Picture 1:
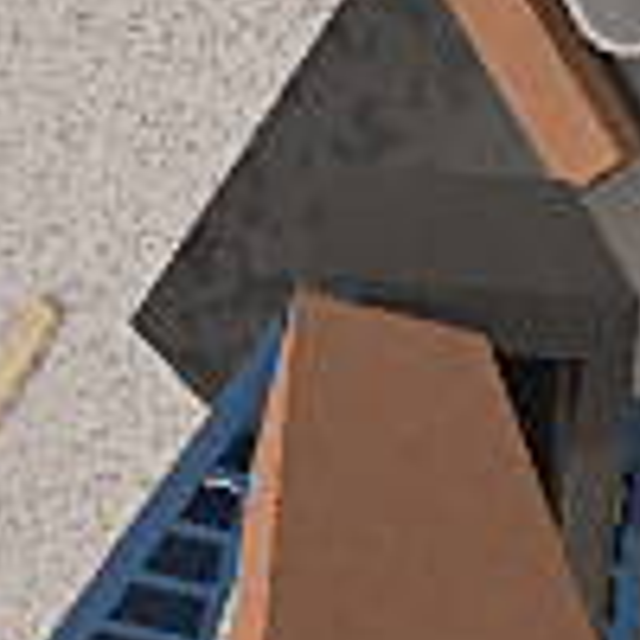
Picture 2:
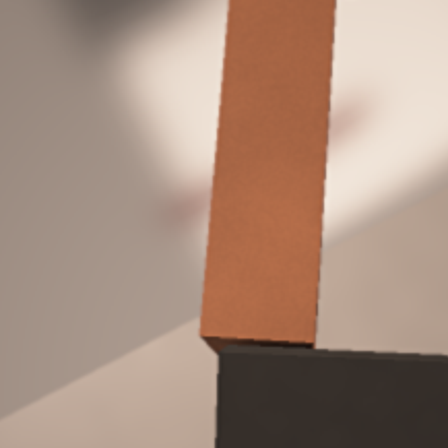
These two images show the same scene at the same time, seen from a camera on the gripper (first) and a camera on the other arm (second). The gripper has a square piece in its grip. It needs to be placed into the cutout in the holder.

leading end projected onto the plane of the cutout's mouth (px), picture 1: (368, 392)
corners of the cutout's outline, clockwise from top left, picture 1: (374, 343), (580, 360), (559, 554), (359, 538)

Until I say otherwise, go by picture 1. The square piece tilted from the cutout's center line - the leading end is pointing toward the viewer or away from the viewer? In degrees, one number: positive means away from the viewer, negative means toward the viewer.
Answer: -0.3
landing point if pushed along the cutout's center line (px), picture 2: (261, 373)
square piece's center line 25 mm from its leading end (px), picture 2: (271, 227)
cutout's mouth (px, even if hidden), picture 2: (324, 371)

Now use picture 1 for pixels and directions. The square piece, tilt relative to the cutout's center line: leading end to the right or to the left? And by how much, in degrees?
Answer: 2.8° left

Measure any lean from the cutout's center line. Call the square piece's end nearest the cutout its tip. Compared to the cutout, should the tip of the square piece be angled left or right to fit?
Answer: Right.
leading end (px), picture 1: (367, 403)
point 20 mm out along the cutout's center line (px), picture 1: (474, 514)

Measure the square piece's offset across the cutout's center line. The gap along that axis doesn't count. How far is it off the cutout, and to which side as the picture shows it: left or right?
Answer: 11 mm to the left

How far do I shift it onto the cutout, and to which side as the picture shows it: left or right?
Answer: 11 mm to the right
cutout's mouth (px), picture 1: (468, 450)

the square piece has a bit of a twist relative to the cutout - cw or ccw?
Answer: cw

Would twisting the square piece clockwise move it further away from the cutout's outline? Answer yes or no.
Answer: Yes
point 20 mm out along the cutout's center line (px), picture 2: (325, 266)
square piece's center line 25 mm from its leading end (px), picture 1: (373, 482)

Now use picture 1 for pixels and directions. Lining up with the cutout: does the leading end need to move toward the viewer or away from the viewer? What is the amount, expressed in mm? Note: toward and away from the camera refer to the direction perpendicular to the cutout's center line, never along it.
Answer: 6 mm away

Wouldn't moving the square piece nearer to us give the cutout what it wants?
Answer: No
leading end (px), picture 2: (262, 352)

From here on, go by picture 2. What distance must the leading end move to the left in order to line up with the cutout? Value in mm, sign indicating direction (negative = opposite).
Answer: -12

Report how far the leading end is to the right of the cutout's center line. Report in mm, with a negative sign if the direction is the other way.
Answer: -12
